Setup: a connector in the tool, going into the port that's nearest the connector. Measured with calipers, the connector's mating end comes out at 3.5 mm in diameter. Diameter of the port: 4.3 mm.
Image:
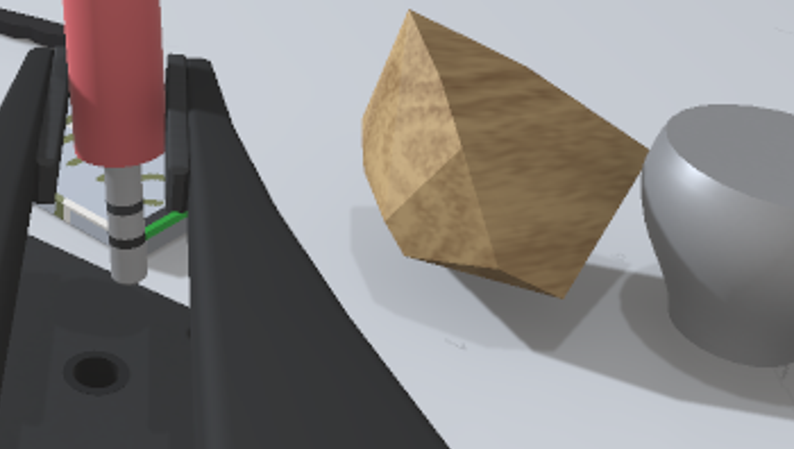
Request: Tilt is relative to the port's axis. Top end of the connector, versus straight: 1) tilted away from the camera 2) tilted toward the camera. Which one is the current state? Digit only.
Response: 1
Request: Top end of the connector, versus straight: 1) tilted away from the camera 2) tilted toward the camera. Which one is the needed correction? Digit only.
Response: 2
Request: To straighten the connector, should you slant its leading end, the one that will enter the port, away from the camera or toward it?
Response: away
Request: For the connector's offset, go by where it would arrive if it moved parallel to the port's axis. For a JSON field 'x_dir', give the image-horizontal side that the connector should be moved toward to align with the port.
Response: left
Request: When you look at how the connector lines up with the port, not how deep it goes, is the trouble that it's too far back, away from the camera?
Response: Yes
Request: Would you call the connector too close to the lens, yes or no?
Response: No
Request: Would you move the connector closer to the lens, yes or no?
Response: Yes
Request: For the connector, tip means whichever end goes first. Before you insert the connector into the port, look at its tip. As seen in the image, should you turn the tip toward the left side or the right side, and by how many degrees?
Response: The left side, 7.1 degrees
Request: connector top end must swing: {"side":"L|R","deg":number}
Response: {"side":"R","deg":7.1}
